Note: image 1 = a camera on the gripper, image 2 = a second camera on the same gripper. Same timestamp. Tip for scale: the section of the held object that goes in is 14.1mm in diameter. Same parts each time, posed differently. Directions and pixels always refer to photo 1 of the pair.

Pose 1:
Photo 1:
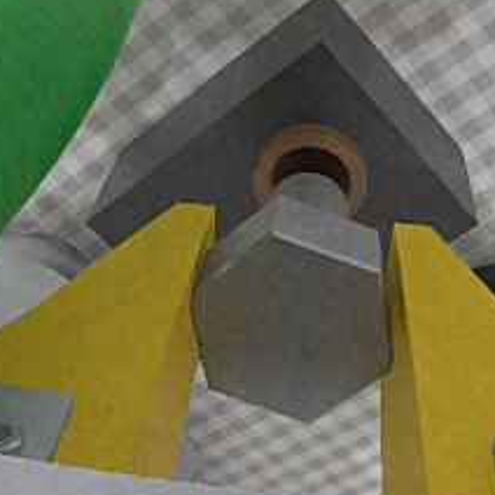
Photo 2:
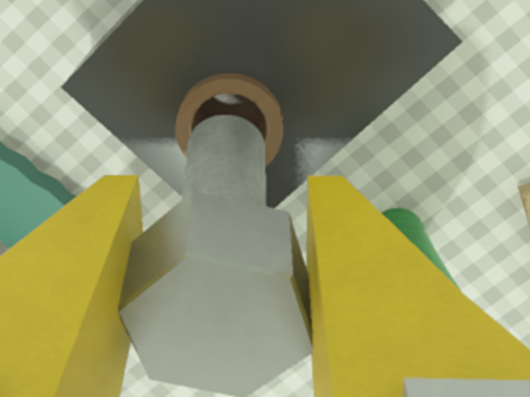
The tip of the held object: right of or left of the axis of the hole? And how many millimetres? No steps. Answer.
0.1 mm right
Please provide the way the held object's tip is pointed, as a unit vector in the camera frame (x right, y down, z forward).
[0.07, -0.28, 0.96]
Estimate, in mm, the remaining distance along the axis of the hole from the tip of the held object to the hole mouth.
9.5 mm

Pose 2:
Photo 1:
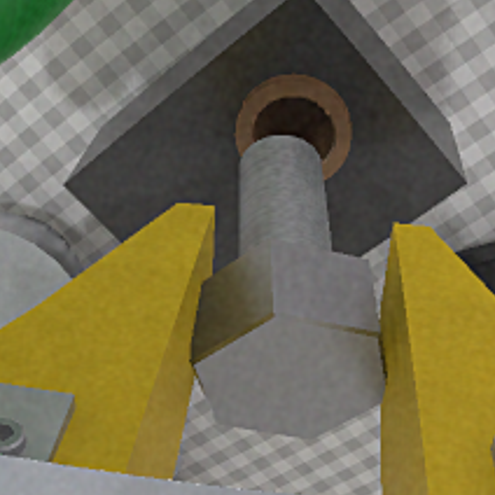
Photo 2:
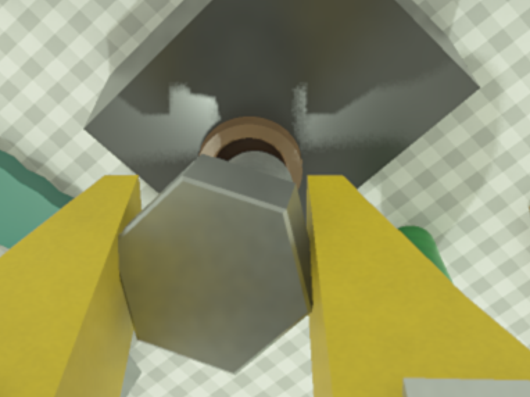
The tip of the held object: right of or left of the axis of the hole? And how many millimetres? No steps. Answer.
1.3 mm left
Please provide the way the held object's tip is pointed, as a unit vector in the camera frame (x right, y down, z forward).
[-0.04, -0.61, 0.79]
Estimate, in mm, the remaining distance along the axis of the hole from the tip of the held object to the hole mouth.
10.1 mm

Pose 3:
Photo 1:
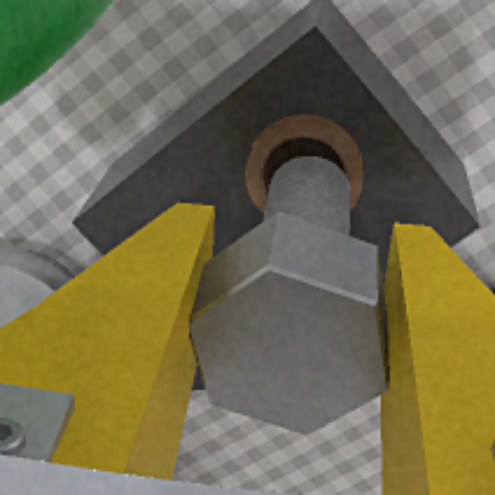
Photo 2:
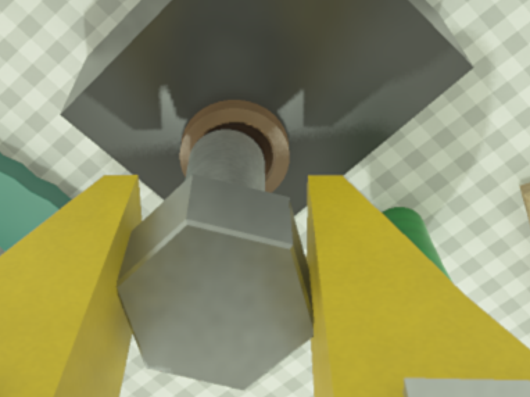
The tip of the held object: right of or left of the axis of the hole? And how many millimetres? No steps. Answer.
1.5 mm right
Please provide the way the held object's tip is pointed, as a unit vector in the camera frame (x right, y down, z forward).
[0.09, -0.43, 0.90]
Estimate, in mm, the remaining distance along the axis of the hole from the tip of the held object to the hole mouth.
4.3 mm

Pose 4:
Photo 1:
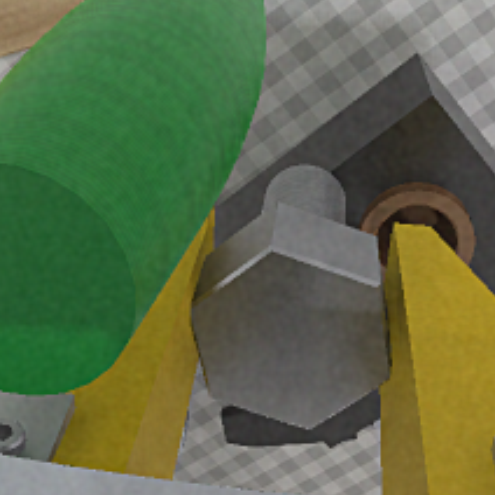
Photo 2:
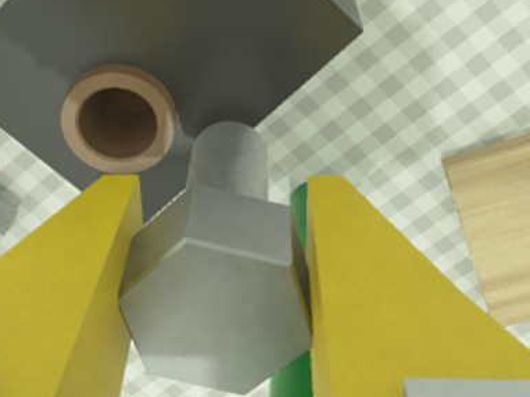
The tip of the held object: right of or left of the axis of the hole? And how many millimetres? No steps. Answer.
19.2 mm left
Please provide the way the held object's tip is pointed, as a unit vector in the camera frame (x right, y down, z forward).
[0.06, -0.35, 0.94]
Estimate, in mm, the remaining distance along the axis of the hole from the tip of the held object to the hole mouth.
0.2 mm
